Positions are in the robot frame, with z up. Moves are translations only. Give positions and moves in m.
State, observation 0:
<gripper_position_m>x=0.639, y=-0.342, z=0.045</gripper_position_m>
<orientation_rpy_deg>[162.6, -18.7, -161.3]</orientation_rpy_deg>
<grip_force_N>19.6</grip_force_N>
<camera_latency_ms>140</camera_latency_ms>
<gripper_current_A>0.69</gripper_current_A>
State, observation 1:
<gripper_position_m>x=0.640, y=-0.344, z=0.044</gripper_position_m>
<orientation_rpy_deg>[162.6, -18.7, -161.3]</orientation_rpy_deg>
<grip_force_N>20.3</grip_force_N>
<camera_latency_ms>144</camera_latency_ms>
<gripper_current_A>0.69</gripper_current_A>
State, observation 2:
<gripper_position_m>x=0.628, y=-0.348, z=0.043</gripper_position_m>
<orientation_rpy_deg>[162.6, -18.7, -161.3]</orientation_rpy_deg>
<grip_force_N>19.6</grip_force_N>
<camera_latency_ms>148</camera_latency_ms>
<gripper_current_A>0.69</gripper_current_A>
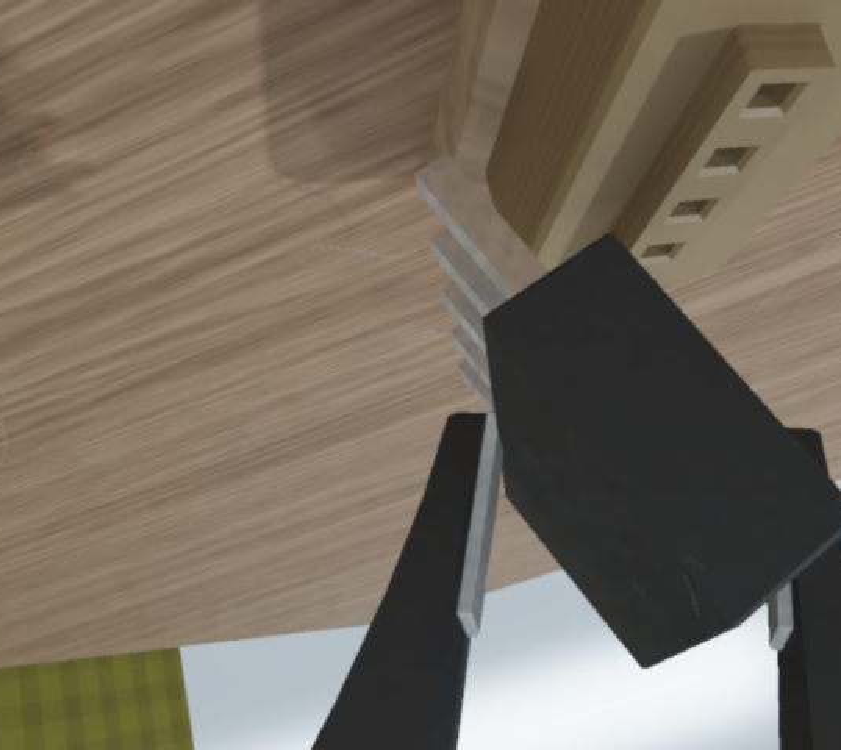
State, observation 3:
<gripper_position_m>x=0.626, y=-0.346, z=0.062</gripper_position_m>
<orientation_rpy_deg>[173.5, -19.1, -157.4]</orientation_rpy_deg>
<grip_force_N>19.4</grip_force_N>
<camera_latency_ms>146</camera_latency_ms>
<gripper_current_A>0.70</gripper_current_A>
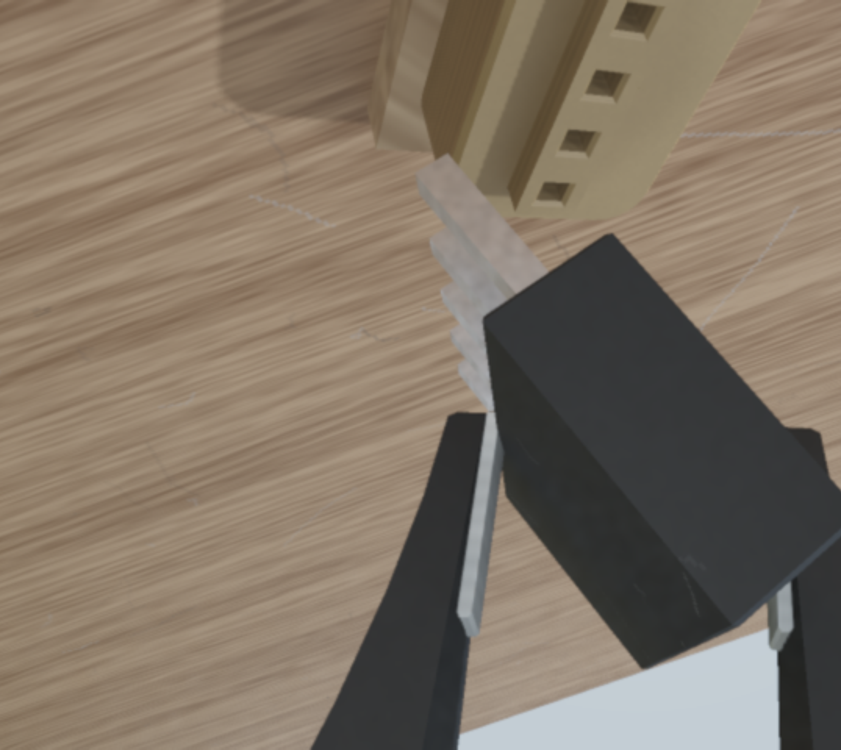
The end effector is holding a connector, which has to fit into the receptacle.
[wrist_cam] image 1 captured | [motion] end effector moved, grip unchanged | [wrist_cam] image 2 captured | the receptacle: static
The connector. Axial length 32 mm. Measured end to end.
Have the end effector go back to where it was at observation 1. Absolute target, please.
x=0.640, y=-0.344, z=0.044
